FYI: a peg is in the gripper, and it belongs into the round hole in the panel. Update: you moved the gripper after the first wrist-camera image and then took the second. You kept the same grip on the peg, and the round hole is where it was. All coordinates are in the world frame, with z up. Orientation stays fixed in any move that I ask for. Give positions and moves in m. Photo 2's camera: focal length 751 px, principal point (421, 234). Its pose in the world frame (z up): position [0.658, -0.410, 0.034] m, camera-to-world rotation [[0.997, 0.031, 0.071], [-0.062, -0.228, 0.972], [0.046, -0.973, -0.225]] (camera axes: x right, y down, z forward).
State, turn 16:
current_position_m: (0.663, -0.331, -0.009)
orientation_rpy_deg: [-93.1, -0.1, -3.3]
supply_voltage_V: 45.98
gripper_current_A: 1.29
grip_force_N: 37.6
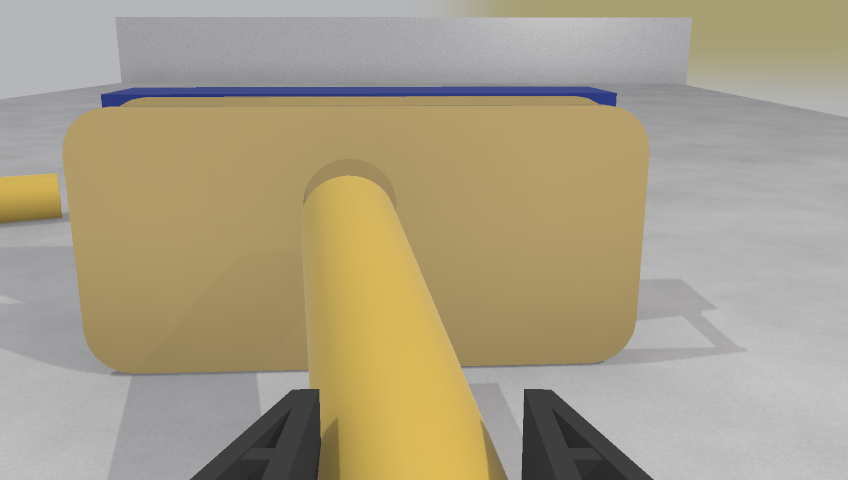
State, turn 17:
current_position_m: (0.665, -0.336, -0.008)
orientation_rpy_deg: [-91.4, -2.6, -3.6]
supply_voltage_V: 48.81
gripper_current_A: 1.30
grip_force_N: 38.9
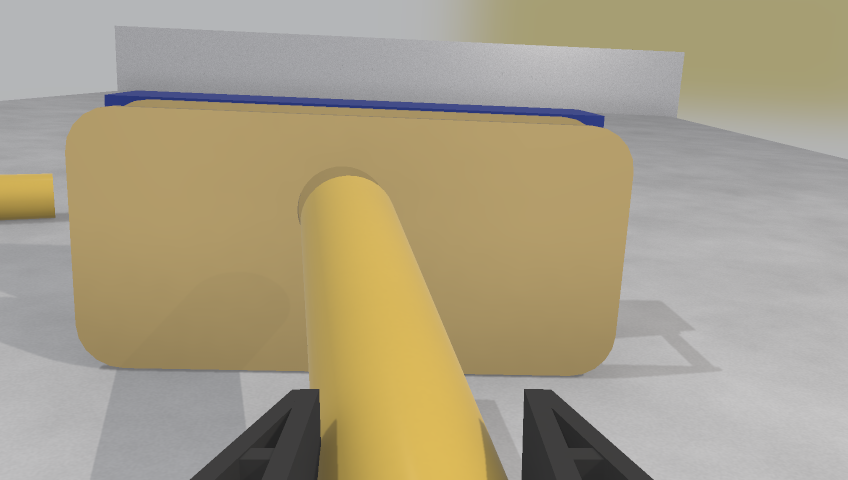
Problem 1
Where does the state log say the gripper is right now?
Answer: (0.665, -0.336, -0.008)
